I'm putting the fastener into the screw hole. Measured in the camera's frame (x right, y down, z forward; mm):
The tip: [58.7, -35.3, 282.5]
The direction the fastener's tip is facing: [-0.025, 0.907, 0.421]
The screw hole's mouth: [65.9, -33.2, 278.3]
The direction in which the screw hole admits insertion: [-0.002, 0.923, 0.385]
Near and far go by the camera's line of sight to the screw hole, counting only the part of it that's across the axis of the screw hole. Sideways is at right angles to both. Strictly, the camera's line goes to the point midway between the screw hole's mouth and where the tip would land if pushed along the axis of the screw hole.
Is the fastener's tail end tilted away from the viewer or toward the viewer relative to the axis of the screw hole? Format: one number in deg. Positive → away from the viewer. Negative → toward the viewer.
-1.9
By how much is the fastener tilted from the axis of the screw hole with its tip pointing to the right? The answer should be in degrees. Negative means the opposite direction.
-1.8
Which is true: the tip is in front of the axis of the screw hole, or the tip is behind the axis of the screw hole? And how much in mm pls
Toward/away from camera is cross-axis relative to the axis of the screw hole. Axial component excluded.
3.0 mm behind
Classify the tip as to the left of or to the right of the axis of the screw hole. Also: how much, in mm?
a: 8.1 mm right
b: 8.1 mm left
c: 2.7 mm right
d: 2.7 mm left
b
